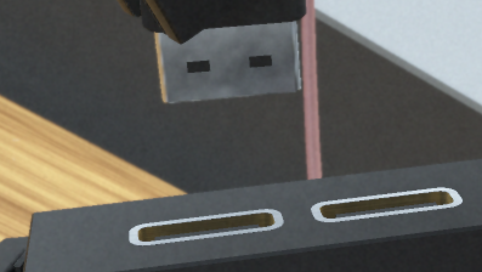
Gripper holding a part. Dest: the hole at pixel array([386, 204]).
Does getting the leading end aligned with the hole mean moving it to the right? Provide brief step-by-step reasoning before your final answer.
Leading end at [231, 93], hole at [386, 204]
Gap along the axis ≈ 17.9 mm
Pushed straight in, it lands at [245, 221]
Its miss has a component of 142.1 px to the left
Scale that way ≈ 7.29 px/mm
Offset = 142.1 / 7.29 = 19.5 mm
Final answer: Yes

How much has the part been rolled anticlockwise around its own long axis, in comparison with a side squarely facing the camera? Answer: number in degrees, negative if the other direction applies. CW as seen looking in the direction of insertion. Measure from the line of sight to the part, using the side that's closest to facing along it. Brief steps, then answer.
Across its leading end, its midline runs from [162, 99] to [299, 87]
Square to the camera, that would run from [162, 99] to [300, 88]
So it's rolled about 2° anticlockwise
Final answer: 2

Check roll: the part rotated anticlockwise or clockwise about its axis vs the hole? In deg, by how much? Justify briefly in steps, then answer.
Across its leading end, its midline runs from [162, 99] to [299, 87]
Matched to the hole, that would run from [162, 100] to [299, 87]
So it's rolled about 1° clockwise
Final answer: 1° clockwise

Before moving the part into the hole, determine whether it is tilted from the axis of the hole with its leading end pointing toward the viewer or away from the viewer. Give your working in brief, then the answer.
If it were straight, the part would be seen about 73° from end-on
It's seen about 75° from end-on
Its back end leans 75 - 73 = 2° away from the viewer, so its leading end points toward the viewer
Final answer: Toward
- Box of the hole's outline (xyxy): [319, 191, 453, 218]
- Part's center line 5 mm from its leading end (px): [228, 55]
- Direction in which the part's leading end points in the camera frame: [0.05, 0.90, 0.44]
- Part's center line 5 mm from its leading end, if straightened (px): [227, 55]
